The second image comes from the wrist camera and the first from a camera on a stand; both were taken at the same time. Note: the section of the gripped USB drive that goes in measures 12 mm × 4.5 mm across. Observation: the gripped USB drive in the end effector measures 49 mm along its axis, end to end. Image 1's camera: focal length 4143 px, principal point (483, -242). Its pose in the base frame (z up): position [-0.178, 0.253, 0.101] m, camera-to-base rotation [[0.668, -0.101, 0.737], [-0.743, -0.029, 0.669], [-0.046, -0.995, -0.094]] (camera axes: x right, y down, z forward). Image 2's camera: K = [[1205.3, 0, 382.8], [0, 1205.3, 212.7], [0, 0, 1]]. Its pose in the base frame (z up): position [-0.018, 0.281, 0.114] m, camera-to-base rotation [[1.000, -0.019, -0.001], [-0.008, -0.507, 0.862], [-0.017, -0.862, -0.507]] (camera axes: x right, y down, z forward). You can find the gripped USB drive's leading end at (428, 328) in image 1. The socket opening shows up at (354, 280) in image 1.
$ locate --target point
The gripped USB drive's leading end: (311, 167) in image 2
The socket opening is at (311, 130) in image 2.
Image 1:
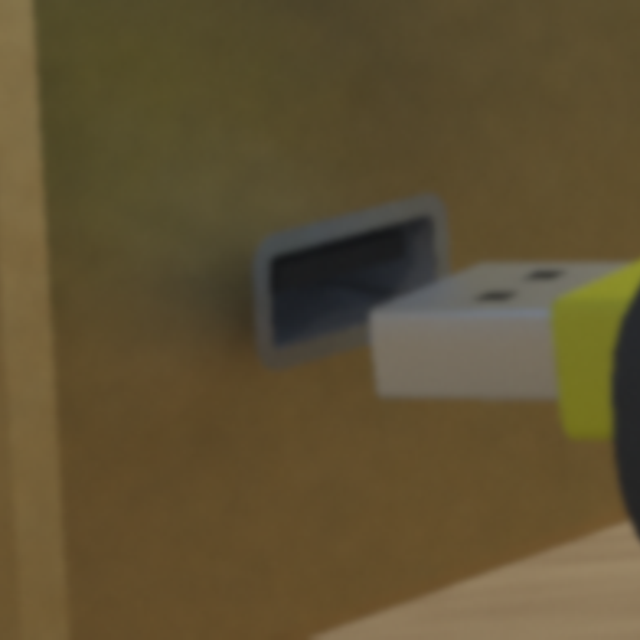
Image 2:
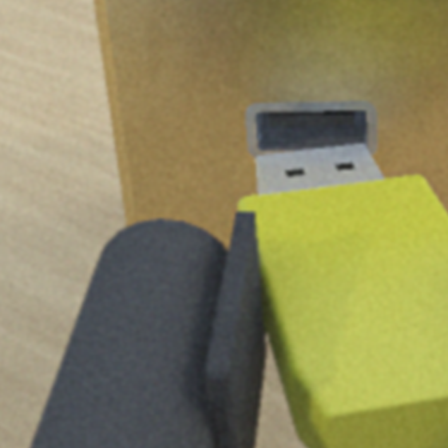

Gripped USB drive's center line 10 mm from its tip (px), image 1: (601, 329)
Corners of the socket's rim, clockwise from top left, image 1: (267, 256), (432, 212), (436, 303), (272, 351)
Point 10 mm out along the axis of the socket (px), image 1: (497, 302)
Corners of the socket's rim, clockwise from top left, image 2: (254, 111), (366, 109), (367, 149), (257, 151)
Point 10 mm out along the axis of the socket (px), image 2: (307, 173)
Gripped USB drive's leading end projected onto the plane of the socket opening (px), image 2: (313, 146)
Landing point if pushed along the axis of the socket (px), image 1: (356, 317)
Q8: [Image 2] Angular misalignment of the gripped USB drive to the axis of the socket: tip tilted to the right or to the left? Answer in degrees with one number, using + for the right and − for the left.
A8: -13
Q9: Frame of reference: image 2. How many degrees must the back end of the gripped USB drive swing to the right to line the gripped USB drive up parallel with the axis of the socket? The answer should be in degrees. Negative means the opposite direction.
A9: -13
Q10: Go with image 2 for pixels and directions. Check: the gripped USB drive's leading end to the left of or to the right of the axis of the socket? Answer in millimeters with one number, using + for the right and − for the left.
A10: 0
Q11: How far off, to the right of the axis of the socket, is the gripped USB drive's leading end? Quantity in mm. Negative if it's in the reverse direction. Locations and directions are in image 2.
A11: 0
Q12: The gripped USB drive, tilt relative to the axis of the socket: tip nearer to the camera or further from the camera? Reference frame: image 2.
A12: Further
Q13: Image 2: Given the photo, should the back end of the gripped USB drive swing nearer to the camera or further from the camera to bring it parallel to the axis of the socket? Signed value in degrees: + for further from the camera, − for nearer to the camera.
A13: 6
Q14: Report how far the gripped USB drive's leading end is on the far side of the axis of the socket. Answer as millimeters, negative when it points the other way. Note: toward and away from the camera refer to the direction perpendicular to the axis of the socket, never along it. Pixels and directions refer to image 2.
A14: 2
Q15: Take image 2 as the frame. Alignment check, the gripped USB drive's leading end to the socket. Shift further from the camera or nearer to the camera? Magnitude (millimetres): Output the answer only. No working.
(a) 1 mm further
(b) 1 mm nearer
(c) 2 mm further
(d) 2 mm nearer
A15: d
